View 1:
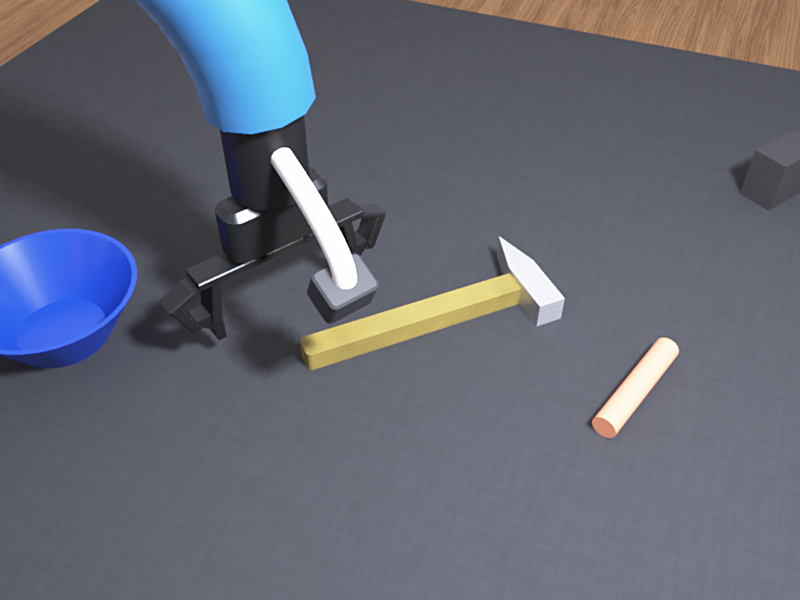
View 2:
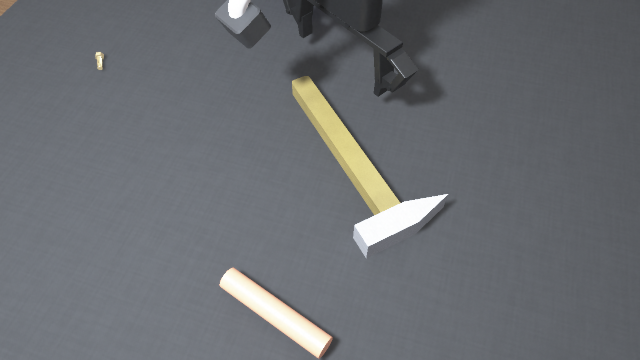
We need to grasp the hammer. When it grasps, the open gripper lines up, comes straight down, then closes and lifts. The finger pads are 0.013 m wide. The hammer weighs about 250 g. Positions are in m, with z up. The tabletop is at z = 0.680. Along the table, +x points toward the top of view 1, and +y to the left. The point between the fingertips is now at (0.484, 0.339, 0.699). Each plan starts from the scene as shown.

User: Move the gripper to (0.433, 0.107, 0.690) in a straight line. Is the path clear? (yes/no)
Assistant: no

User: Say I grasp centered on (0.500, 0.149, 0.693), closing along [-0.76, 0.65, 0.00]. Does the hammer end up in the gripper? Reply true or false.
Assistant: true
